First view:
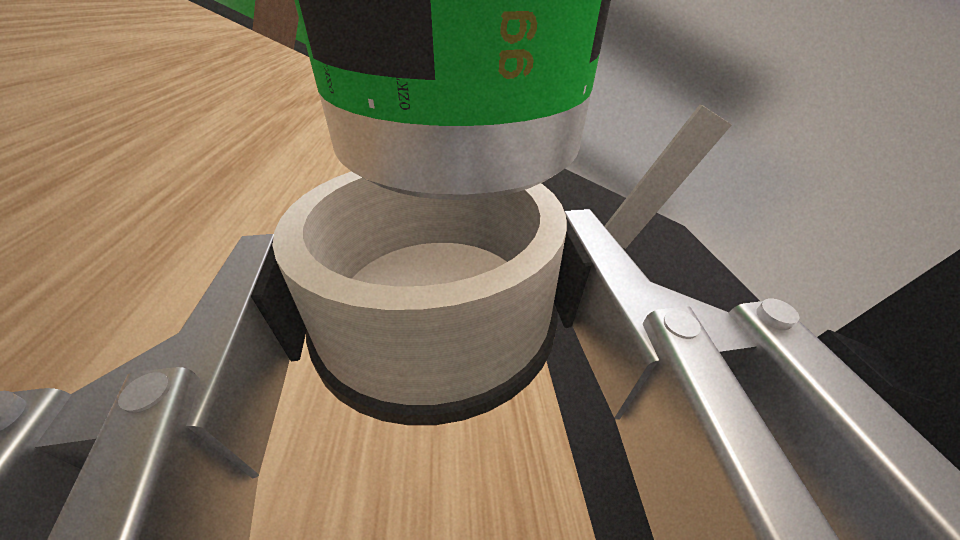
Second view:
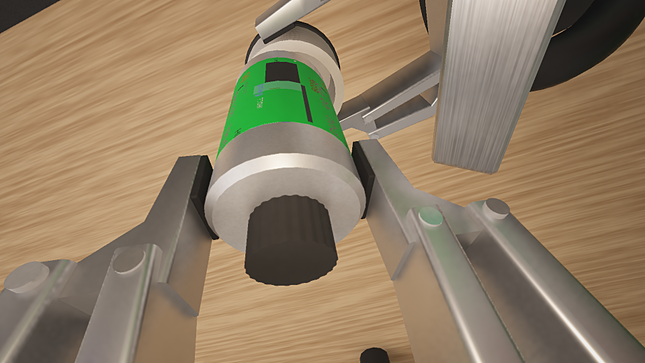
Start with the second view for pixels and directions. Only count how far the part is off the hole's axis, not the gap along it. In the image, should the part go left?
No
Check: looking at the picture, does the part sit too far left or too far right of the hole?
Too far left
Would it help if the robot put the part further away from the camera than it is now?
Yes
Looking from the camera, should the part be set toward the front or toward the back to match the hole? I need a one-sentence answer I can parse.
It should be set toward the back.
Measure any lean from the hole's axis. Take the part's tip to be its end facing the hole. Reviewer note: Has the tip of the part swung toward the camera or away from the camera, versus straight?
The tip has swung 2° away from the camera.
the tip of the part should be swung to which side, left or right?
right
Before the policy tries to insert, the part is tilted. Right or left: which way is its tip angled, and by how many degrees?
Left, 2 degrees
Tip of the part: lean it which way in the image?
Right
